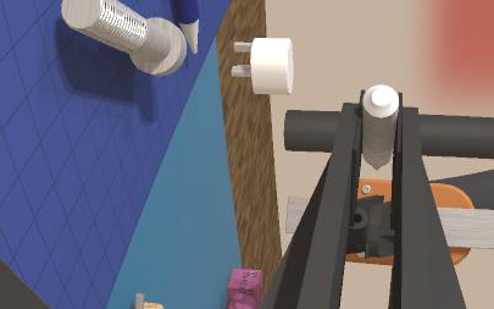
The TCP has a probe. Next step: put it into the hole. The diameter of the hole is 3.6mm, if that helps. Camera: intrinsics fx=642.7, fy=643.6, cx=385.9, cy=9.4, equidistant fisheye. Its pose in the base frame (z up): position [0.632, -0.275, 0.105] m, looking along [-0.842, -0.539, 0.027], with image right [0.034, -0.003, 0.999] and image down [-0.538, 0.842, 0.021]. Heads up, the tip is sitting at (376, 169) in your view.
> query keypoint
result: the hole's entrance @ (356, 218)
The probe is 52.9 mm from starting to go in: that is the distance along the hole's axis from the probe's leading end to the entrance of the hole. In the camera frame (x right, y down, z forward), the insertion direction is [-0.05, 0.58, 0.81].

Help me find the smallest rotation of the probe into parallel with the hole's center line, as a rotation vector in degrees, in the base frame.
[0, -1, -2]

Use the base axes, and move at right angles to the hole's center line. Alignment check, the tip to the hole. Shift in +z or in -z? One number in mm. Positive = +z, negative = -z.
-5

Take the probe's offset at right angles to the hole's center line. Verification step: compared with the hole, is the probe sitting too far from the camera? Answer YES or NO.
NO

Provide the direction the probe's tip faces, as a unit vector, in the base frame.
[-1.00, 0.01, 0.00]

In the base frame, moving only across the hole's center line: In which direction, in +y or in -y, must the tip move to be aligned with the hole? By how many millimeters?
-y, 1 mm

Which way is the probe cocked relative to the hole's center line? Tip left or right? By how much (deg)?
Right, 1.0°

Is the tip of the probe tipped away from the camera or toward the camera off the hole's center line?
Away
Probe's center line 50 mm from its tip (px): (381, 97)
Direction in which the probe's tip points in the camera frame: [-0.03, 0.55, 0.84]
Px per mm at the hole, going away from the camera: 2.5
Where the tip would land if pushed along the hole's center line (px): (370, 221)
